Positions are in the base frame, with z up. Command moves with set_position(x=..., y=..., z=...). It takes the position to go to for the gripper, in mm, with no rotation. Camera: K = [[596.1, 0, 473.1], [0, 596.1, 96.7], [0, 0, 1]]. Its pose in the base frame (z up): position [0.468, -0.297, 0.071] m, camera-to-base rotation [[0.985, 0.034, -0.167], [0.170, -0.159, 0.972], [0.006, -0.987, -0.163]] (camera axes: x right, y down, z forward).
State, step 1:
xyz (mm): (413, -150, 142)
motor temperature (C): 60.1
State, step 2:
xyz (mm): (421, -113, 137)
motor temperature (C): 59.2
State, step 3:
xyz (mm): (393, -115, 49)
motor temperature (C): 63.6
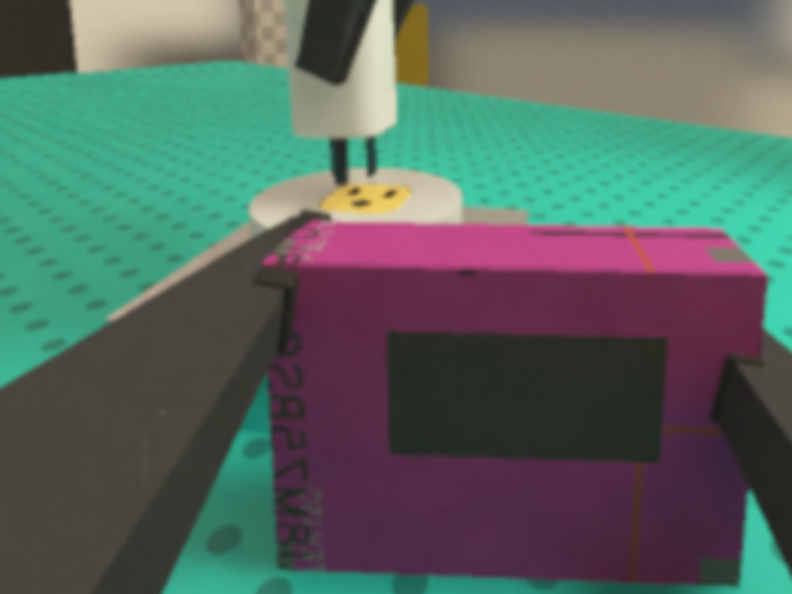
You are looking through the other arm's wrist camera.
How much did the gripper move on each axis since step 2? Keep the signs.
(-28, -2, -88)
